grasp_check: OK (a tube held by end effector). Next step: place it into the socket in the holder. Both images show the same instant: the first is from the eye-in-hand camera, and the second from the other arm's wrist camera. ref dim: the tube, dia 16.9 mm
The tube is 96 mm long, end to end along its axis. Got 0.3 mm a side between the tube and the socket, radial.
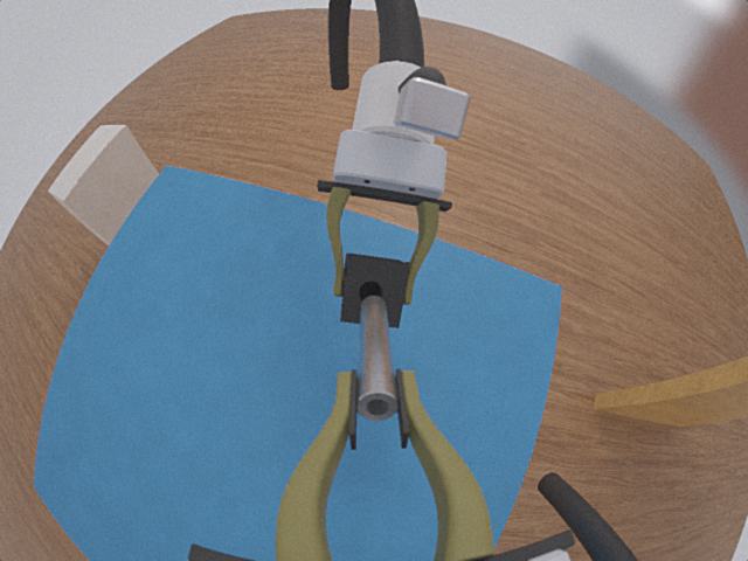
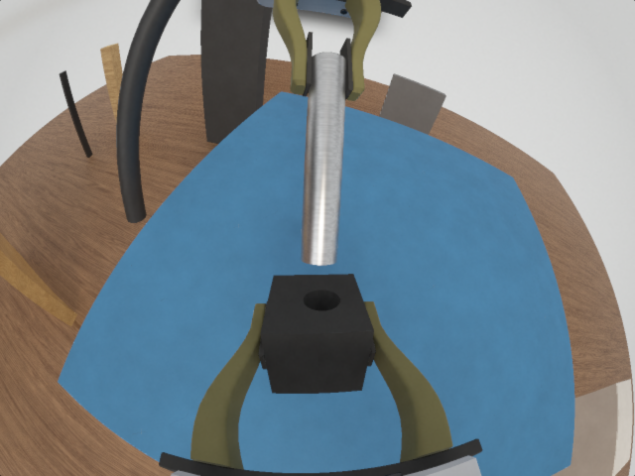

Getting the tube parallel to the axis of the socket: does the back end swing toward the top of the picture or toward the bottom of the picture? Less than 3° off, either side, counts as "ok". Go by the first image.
up

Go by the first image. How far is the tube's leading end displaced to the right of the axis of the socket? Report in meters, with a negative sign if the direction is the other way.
0.000

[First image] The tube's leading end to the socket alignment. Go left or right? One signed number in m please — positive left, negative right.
0.000

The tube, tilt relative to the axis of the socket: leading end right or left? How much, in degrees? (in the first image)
right, 4°

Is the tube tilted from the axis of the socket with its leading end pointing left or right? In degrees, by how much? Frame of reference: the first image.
right, 4°

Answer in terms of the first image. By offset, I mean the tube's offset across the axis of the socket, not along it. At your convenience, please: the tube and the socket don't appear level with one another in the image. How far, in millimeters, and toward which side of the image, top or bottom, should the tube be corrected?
Toward the top, 6 mm
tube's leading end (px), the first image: [373, 307]
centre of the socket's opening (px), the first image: [370, 292]
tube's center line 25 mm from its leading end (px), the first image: [374, 324]
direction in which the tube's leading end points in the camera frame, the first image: [-0.02, -0.33, 0.94]
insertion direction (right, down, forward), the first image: [-0.09, -0.17, 0.98]
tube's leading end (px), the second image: [318, 259]
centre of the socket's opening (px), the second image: [321, 299]
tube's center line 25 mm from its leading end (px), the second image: [321, 205]
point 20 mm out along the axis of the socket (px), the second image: [322, 261]
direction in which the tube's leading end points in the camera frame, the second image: [-0.05, 0.98, 0.18]
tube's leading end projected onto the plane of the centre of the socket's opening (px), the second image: [318, 292]
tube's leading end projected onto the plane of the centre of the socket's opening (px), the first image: [371, 300]

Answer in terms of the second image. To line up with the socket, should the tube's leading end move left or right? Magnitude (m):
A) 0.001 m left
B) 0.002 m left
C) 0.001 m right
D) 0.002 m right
D

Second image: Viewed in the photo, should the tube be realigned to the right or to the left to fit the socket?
Right

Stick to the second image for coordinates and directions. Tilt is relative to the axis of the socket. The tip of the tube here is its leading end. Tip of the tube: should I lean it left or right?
Right.

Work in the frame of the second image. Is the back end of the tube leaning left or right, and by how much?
Right, 2°
